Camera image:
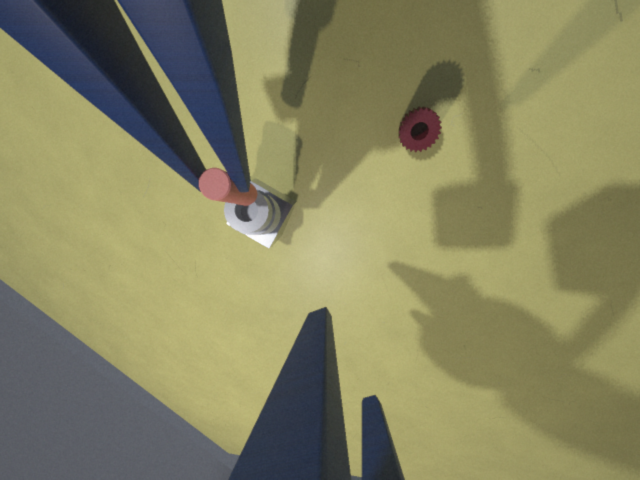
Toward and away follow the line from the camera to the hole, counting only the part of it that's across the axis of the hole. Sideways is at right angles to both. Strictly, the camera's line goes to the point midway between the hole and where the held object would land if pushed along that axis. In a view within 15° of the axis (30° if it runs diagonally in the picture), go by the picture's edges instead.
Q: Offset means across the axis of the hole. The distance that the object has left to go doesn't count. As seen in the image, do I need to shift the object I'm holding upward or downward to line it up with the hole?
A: downward
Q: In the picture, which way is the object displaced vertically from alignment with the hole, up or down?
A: Up
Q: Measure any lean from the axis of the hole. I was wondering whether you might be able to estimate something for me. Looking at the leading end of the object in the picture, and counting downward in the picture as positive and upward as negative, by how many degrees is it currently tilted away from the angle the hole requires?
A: -4°
